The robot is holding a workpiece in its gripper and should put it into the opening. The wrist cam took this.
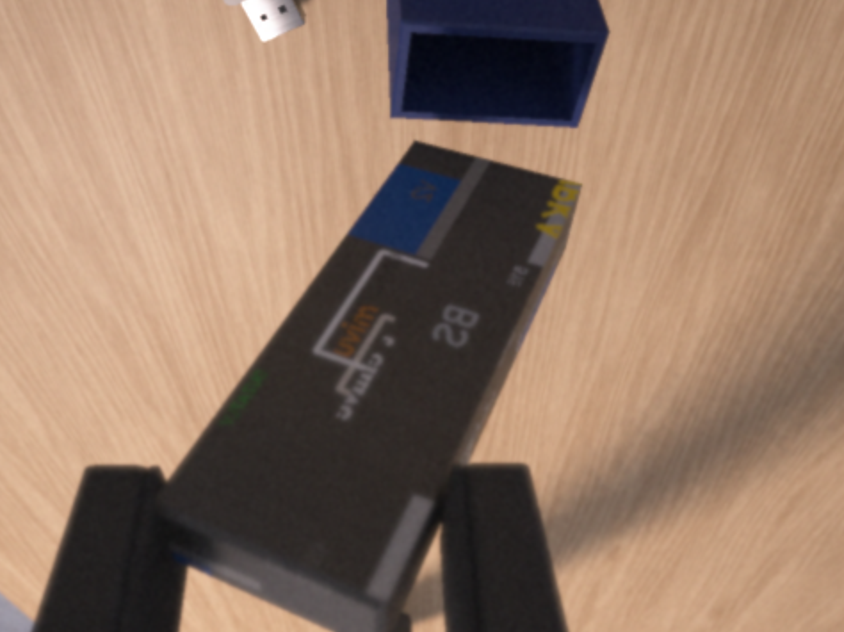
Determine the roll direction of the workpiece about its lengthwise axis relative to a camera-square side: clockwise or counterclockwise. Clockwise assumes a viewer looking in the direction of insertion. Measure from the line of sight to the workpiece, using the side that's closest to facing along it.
Counterclockwise
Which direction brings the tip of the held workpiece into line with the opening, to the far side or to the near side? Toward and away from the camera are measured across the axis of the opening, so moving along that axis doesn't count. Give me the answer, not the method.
Near side
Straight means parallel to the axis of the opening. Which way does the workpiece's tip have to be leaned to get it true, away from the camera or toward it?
Toward
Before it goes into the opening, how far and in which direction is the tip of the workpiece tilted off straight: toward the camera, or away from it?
10.0° away from the camera
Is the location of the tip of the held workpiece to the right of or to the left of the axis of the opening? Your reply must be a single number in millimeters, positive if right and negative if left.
-2.7
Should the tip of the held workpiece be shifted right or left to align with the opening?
Right
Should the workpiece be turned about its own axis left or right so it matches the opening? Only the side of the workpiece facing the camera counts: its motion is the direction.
Right
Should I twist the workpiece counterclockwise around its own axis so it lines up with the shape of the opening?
No
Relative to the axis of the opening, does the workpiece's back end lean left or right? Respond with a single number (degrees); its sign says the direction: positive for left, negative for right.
23.1
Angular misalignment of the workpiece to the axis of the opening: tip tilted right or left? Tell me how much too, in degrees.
23.1° right
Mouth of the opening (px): [495, 78]
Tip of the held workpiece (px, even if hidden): [492, 191]
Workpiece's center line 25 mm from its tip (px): [427, 303]
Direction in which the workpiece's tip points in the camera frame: [0.42, -0.70, 0.57]
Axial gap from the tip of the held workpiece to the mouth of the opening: 12.1 mm
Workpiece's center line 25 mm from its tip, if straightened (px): [511, 324]
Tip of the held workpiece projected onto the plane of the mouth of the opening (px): [485, 138]
